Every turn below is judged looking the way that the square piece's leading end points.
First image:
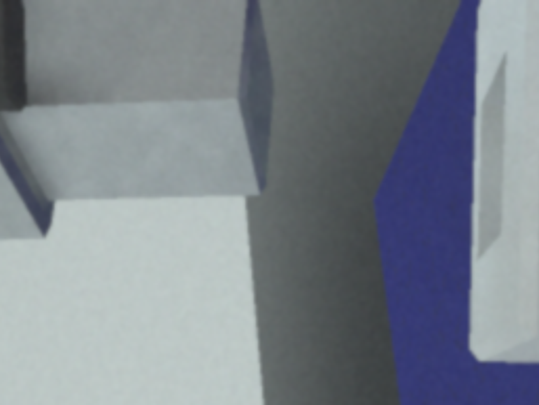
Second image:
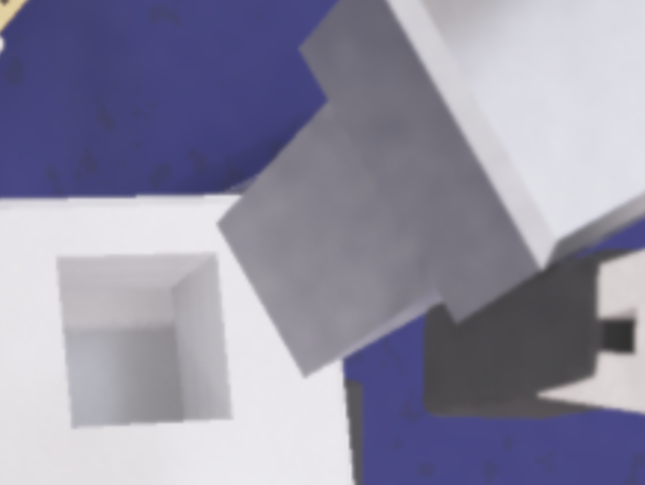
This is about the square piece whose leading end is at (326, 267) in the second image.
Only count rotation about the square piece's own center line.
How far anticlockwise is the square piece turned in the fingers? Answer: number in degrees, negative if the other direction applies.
28

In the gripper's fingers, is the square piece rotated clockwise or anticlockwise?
Anticlockwise
